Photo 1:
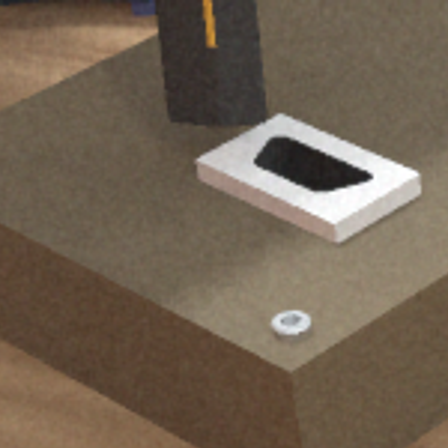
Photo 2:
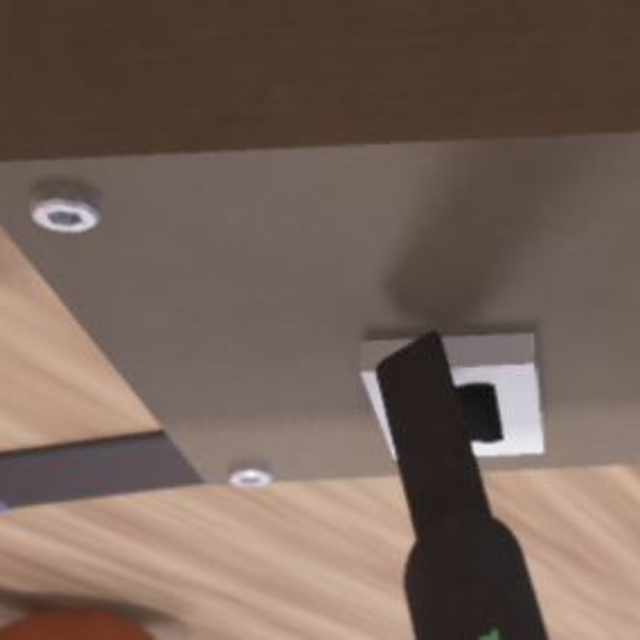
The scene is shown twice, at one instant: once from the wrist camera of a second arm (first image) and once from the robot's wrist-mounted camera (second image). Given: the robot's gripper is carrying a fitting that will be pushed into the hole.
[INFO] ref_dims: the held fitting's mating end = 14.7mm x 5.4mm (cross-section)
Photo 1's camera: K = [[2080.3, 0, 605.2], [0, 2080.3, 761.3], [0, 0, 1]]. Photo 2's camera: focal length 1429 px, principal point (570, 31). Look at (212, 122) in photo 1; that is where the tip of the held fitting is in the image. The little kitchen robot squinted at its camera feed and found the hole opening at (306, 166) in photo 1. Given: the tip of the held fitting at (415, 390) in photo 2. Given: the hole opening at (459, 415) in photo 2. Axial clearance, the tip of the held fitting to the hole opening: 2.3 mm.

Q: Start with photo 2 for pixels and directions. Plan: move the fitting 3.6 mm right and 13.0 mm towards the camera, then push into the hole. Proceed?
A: Not yet. That move goes the wrong way. Tilt the fitting's back end 13° left and 15° away from the camera, pivoting on its tip. Move the fitting 3.6 mm right and 13.0 mm away from the camera. Then slide it straight in.
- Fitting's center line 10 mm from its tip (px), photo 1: (202, 33)
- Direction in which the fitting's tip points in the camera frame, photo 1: [0.03, 0.90, 0.43]
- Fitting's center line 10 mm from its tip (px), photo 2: (445, 502)
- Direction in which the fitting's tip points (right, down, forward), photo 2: [-0.29, -0.64, 0.71]
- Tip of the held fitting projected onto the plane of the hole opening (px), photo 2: (416, 362)
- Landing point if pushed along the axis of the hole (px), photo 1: (215, 139)
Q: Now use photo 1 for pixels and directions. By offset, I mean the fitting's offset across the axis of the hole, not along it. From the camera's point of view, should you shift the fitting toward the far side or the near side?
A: The near side
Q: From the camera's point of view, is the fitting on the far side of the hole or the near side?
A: The far side
